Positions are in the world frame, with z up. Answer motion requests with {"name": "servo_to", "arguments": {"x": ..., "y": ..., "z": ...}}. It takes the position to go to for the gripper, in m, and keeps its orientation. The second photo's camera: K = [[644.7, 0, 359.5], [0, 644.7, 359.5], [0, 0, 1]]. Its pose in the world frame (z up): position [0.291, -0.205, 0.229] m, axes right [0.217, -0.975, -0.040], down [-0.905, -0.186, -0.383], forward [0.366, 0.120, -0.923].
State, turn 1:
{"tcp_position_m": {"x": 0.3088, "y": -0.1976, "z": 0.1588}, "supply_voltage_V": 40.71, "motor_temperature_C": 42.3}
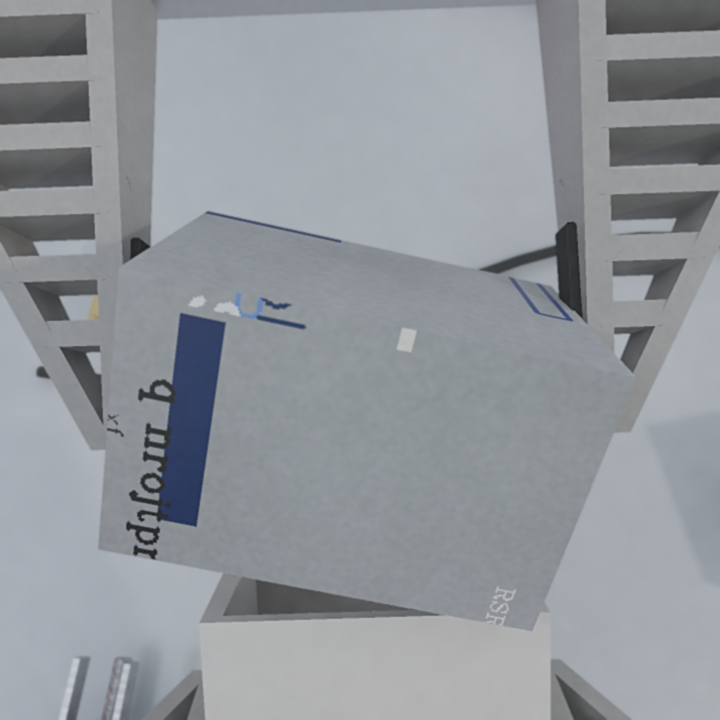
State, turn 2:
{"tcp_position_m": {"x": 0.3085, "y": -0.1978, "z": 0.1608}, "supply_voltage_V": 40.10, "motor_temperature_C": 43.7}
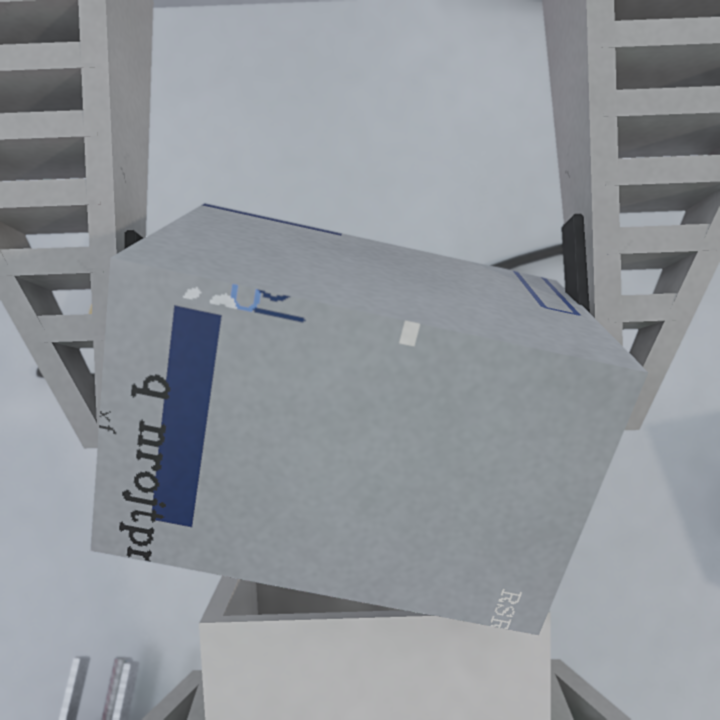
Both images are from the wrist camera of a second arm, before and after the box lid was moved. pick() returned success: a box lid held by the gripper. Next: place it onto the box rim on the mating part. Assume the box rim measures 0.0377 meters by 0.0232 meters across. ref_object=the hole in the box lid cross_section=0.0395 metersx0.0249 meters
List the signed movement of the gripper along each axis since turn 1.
{"x": -0.0003, "y": -0.0002, "z": 0.0020}

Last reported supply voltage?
40.10 V

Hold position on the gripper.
{"name": "servo_to", "arguments": {"x": 0.3085, "y": -0.1978, "z": 0.1608}}
